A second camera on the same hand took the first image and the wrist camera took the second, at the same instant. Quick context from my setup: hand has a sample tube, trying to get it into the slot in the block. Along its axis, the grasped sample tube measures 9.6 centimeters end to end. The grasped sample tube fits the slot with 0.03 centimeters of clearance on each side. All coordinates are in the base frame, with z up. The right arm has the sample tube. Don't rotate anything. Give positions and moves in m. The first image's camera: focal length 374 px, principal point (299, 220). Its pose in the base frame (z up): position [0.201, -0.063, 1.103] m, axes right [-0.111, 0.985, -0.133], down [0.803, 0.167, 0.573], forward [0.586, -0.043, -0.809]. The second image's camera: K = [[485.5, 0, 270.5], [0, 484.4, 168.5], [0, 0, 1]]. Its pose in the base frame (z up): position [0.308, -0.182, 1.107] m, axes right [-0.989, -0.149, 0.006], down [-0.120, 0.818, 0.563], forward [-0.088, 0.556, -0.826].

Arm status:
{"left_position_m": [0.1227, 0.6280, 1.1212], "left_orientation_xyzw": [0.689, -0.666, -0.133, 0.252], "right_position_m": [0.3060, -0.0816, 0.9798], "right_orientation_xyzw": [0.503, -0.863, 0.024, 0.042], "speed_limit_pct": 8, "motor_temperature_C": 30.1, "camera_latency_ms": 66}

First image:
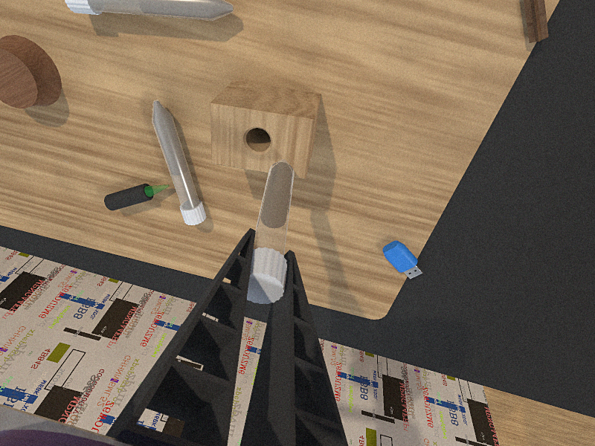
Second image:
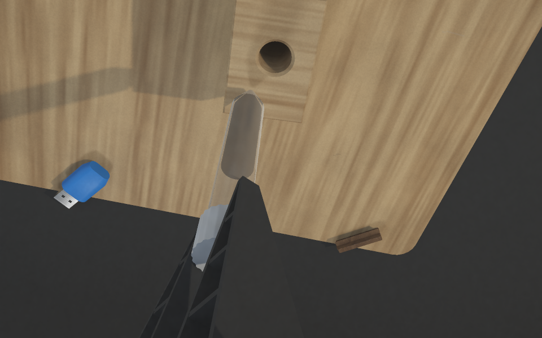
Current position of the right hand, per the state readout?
[0.3060, -0.0816, 0.9798]

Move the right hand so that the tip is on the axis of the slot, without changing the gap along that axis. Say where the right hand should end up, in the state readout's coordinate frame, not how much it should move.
[0.2973, -0.0980, 0.9798]
